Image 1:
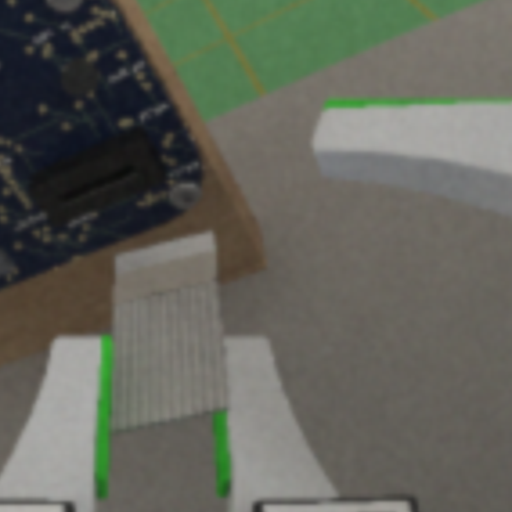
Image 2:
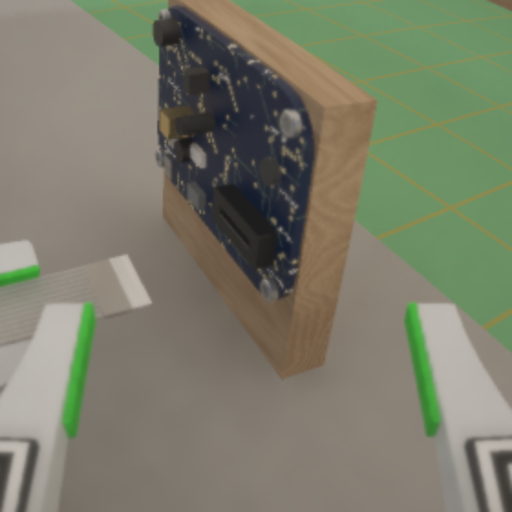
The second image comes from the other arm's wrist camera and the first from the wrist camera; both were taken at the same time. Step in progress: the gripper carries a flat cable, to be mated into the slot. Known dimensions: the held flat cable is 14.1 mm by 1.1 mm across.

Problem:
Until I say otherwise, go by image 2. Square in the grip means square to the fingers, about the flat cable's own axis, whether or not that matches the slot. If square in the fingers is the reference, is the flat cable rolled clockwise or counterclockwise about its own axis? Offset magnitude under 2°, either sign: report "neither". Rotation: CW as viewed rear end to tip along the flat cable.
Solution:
Counterclockwise
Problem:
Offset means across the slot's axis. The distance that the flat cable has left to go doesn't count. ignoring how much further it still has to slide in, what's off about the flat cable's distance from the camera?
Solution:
it's too close
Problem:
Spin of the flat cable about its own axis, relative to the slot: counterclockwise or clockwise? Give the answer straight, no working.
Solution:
Clockwise
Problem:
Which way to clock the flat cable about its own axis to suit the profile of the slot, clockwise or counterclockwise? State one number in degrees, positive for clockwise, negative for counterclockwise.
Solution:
-8.8
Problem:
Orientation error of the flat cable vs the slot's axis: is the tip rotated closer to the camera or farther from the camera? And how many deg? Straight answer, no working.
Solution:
0.0°
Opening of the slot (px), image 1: (96,185)
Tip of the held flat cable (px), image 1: (164,246)
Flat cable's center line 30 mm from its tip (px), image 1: (169,413)
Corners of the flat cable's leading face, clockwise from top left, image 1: (115,255), (212,231), (214,237), (118,261)
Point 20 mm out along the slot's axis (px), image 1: (91,259)
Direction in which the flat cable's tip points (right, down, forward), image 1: [0.00, -0.70, 0.72]
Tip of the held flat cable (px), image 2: (139,280)
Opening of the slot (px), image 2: (233,227)
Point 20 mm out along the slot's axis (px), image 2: (154,246)
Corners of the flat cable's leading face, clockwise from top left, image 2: (127,254), (152,303), (151,306), (126,258)
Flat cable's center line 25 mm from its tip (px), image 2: (19,310)
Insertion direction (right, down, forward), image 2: [0.89, -0.24, 0.40]
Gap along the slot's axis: 29 mm
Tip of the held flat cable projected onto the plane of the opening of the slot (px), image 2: (265,247)
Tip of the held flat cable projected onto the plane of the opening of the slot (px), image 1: (161,134)
